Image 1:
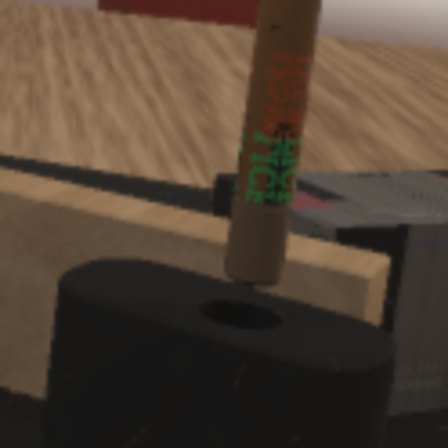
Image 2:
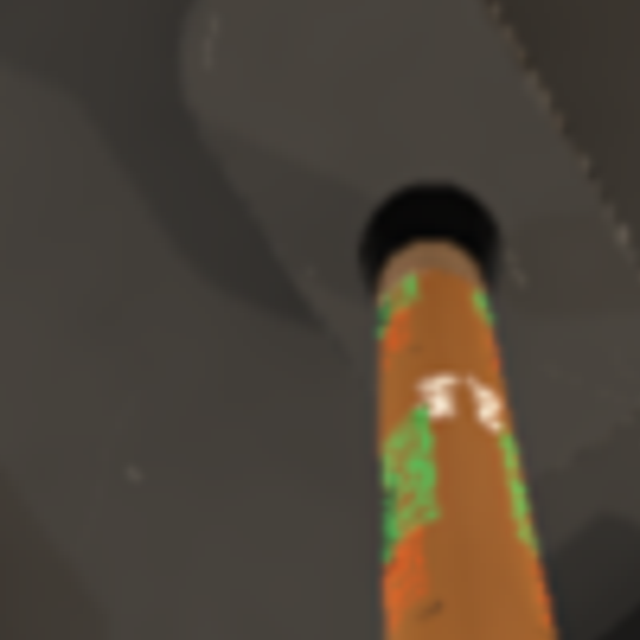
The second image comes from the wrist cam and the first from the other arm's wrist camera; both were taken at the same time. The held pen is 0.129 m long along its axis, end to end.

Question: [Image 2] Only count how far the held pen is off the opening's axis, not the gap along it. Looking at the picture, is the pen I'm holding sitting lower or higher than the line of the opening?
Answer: lower
